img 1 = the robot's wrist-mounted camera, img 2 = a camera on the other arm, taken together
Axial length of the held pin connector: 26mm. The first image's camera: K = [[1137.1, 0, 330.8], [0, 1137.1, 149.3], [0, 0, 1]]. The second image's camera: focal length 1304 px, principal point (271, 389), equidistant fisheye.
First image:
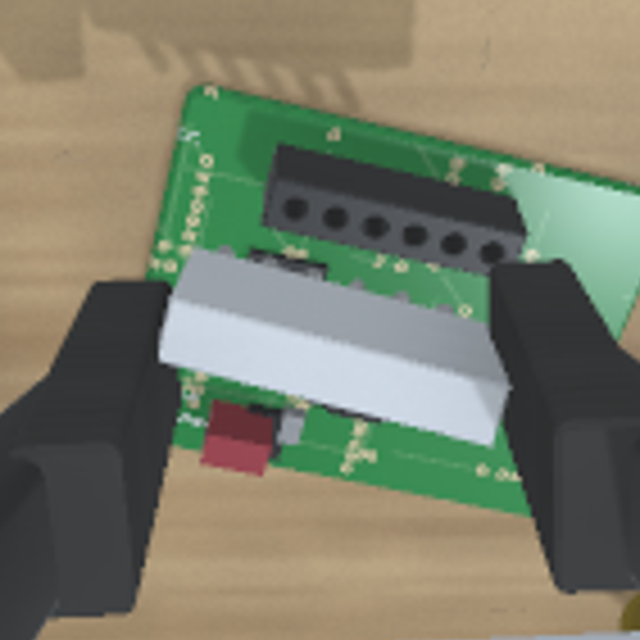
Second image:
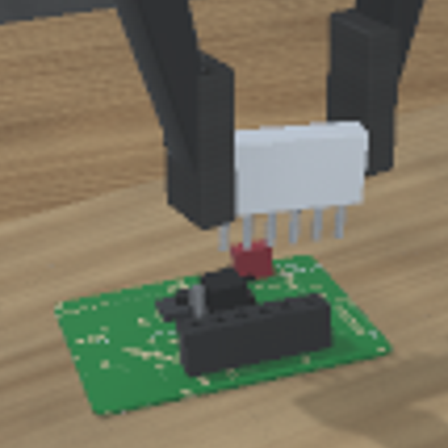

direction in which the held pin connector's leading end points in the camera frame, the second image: [-0.06, 0.77, 0.63]
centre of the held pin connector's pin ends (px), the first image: (335, 282)
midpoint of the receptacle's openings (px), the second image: (253, 311)
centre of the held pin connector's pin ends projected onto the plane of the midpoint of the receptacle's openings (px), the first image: (333, 223)
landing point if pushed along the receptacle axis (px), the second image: (286, 303)
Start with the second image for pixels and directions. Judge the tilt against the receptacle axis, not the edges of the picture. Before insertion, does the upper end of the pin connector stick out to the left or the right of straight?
right
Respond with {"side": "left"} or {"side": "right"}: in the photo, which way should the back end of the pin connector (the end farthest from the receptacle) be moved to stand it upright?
{"side": "left"}
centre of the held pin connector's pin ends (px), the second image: (281, 242)
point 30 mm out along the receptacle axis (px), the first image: (413, 372)
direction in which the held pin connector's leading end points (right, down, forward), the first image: [0.01, -0.20, 0.98]
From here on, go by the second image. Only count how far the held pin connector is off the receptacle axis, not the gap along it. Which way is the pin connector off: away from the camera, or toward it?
away
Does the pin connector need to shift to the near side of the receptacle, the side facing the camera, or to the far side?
near
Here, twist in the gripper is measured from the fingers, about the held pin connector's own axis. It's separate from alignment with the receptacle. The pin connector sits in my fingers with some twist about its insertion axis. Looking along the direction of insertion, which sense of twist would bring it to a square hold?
Counterclockwise
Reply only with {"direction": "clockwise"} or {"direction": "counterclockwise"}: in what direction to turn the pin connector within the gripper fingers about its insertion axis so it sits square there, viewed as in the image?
{"direction": "counterclockwise"}
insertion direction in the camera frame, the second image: [0.07, 0.87, 0.49]
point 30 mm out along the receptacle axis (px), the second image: (241, 180)
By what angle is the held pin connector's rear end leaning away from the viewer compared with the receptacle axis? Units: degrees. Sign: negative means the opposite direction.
-10
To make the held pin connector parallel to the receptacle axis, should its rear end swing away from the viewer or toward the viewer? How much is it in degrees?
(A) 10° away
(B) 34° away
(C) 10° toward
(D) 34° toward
A
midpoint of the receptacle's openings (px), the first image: (395, 231)
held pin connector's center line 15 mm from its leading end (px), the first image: (334, 329)
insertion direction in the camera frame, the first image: [-0.01, -0.40, 0.91]
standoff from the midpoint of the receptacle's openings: 14 mm
